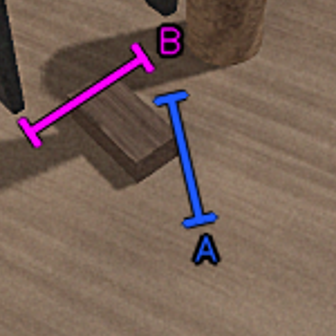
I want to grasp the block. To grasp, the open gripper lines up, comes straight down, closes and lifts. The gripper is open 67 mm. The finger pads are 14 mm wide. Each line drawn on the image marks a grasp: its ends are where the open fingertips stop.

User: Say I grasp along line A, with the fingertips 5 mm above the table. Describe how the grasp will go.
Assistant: A finger catches its edge, and pushes it aside.
